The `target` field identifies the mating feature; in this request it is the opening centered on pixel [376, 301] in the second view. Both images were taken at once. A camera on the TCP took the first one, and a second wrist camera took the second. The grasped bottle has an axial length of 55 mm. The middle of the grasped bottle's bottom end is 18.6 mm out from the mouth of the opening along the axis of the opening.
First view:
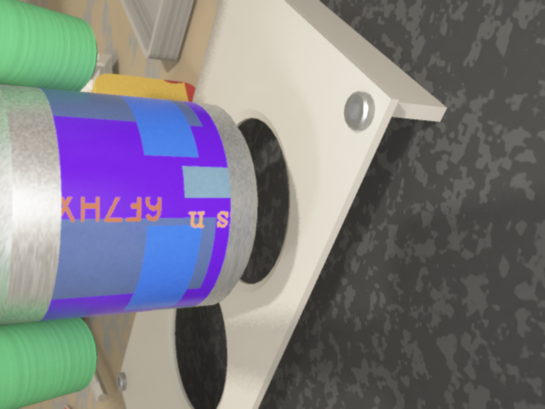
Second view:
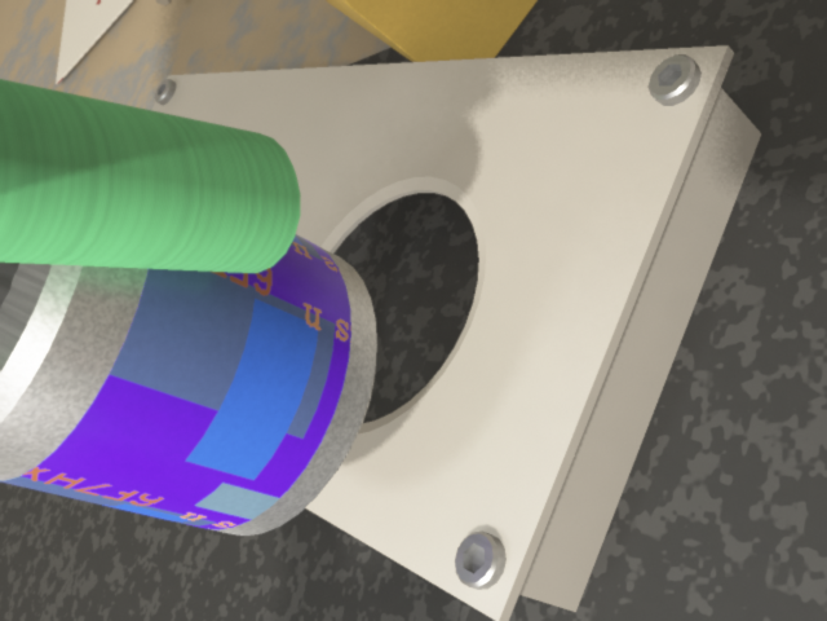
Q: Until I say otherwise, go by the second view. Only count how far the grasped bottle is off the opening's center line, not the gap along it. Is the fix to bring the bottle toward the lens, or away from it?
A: Away from the lens, 14.5 mm.
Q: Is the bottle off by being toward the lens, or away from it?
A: Toward the lens, 14.5 mm.
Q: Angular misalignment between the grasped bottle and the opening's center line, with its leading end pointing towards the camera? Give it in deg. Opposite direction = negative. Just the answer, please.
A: -1.2
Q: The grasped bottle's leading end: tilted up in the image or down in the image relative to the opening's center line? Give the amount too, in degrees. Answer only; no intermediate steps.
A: 2.2° up
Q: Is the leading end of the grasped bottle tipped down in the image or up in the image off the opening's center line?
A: Up
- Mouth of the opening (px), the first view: (243, 201)
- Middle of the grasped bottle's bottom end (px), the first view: (212, 204)
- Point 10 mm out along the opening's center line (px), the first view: (205, 200)
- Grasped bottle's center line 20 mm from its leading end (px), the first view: (114, 204)
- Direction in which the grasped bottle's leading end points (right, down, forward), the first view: [0.85, 0.00, 0.53]
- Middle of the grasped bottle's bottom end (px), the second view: (283, 391)
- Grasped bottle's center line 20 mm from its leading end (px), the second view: (158, 345)
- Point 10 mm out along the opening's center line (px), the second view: (331, 276)
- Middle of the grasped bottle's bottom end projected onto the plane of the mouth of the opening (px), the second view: (377, 432)
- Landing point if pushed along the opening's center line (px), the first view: (291, 205)
